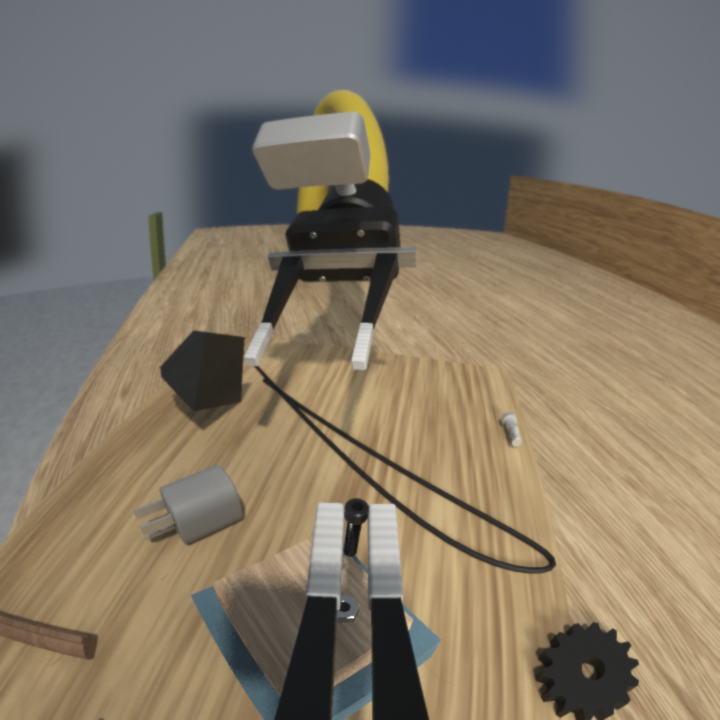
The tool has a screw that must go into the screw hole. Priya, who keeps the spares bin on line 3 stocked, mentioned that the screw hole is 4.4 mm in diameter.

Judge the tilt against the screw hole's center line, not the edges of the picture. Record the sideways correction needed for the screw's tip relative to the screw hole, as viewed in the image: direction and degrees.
Right, 3°
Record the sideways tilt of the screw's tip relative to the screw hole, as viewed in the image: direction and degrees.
Left, 3°
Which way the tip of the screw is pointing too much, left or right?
It points too much to the left.
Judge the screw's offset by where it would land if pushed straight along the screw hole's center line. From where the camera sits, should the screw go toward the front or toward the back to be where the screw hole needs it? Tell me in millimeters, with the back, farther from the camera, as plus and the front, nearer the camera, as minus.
+0.7 mm
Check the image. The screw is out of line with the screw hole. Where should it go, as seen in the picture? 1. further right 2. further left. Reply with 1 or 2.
2
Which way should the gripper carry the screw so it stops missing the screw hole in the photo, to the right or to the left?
It should carry it to the left.
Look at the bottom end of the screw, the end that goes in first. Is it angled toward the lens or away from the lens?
away
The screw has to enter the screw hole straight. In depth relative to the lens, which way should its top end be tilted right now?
Away from the lens
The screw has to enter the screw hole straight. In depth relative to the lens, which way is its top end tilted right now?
Toward the lens
